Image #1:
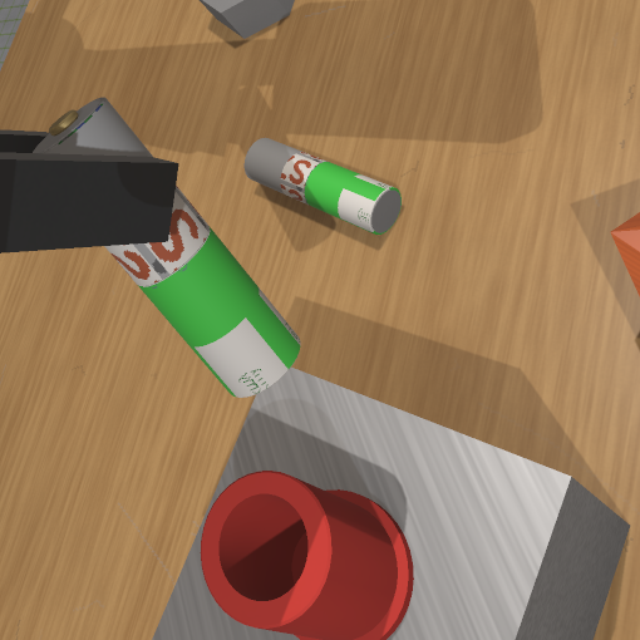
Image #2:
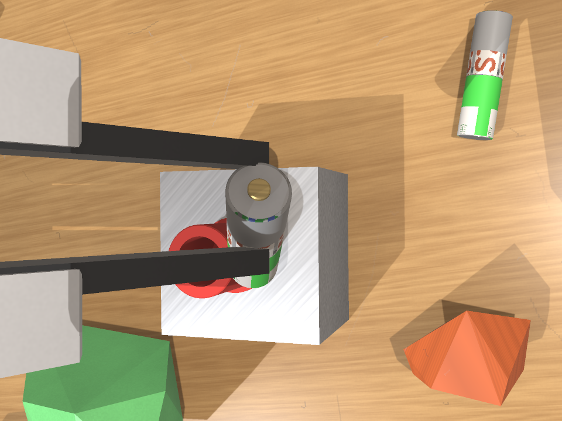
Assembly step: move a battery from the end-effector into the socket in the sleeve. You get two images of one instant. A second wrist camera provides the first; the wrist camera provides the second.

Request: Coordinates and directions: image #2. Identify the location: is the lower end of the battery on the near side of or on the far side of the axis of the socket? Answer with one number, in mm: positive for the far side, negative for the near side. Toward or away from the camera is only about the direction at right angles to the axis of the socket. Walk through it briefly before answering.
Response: Image #2: tip at (253, 264), socket at (199, 261)
Image #1: tip at (264, 365), socket at (262, 546)
Let g be the gap along the axis, d the offset away from image #2's camera, and s the offset downward in image #2
s ≈ 4.5 mm
In image #2 it looks -14.9 mm out along the axis: 0.45 g + 0.89 d - 0.02 s = -14.9
In image #1 it looks -26.3 mm across the axis (down is positive): 1.0 d - 0.03 s = -26.3
Solving: g = 18.8 mm, d = -26.2 mm
Final answer: -26.2
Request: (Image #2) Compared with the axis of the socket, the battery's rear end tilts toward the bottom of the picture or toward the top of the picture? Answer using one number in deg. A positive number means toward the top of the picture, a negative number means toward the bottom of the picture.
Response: 18
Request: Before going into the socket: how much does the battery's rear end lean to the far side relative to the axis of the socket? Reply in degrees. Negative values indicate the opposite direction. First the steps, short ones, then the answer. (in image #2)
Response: Tip at (253, 264)
50 mm back along its center line: (258, 191)
If it were straight, that would be at (166, 286)
The difference has a component of 93.9 px to the near side
At about 4.3 px/mm, that's 93.9 / 4.3 = 21.8 mm
Its rear end leans asin(21.8 / 50) = 26° that way, so its tip points to the far side
Final answer: -26
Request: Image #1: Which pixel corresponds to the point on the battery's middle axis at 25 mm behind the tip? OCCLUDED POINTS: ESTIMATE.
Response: (170, 251)
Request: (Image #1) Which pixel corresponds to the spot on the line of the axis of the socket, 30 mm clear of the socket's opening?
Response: (162, 515)
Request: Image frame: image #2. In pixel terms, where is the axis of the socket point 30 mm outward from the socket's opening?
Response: (152, 270)
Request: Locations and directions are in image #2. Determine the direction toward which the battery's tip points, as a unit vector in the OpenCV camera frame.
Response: [-0.07, 0.40, 0.91]
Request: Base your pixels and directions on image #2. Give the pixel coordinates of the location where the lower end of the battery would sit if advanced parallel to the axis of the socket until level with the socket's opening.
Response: (274, 259)
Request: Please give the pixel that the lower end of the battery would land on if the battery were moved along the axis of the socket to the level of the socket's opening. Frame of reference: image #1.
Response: (316, 396)
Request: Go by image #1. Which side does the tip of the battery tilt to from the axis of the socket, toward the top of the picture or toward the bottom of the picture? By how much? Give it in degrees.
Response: down, 22 degrees
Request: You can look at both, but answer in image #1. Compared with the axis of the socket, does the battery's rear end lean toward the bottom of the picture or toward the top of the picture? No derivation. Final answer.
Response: up
